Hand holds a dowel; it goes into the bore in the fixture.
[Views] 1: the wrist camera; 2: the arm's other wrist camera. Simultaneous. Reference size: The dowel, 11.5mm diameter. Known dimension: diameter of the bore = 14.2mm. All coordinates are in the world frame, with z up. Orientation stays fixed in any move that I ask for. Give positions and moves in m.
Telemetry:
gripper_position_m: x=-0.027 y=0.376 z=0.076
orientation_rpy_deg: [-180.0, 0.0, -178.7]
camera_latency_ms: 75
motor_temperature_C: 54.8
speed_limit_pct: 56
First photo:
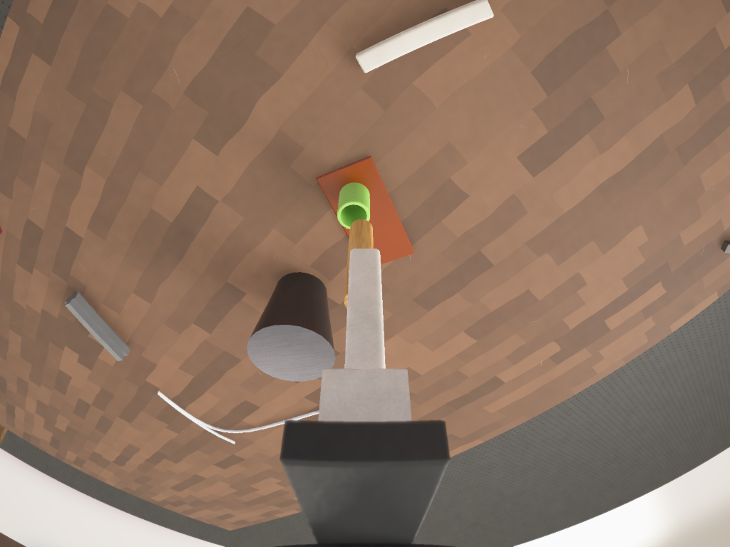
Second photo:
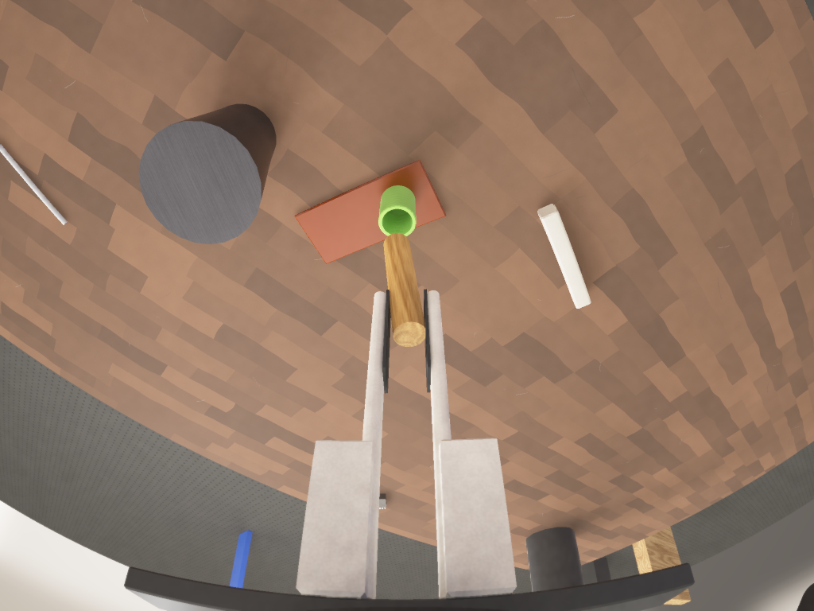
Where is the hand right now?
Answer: x=-0.027 y=0.376 z=0.076

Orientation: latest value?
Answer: [-180.0, 0.0, -178.7]

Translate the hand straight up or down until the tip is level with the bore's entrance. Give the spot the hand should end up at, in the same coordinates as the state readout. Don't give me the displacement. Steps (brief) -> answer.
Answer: Now at x=-0.027 y=0.376 z=0.076
Move by x=0.000 y=0.000 z=-0.013
x: -0.027 + 0.000 = -0.027
y: 0.376 + 0.000 = 0.376
z: 0.076 - 0.013 = 0.063
=> x=-0.027 y=0.376 z=0.063

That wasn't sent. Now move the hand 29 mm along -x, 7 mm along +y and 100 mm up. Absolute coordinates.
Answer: x=-0.056 y=0.383 z=0.176
